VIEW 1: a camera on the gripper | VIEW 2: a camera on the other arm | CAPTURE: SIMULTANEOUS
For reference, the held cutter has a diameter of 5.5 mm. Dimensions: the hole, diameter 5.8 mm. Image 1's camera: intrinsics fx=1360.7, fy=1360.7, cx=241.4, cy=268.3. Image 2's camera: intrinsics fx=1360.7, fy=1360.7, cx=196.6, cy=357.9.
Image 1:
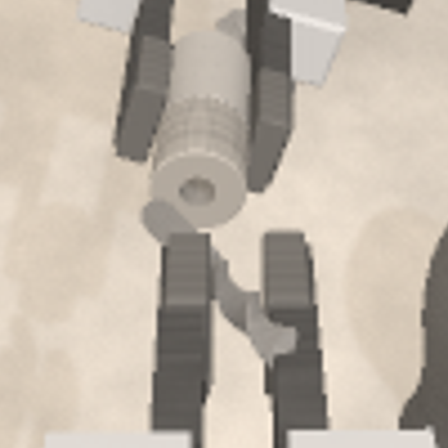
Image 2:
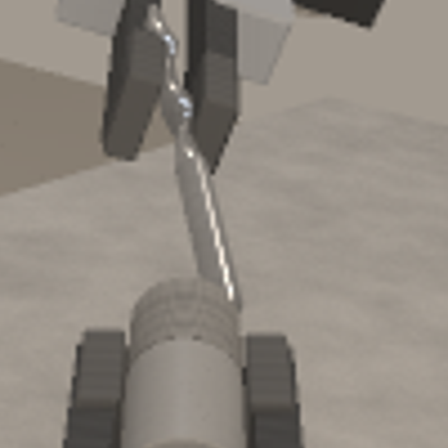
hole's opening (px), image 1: (198, 192)
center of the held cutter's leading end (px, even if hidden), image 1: (156, 214)
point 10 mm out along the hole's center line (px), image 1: (195, 230)
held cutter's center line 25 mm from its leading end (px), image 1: (199, 260)
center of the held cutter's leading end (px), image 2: (226, 311)
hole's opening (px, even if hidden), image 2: (185, 323)
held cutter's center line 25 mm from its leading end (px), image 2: (194, 180)
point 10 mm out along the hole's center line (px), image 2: (186, 288)
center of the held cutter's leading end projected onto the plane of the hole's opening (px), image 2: (226, 334)
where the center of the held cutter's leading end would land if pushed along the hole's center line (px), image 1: (159, 190)
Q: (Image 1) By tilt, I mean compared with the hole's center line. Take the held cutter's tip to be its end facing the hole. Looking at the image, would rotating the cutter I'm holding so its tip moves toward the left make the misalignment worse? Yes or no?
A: Yes
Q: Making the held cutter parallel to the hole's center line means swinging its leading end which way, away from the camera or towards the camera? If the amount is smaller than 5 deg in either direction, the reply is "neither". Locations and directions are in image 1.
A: towards
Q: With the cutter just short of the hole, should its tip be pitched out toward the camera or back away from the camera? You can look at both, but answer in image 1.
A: Out toward the camera
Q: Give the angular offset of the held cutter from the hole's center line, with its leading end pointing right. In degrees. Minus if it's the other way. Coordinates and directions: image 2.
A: 10.7
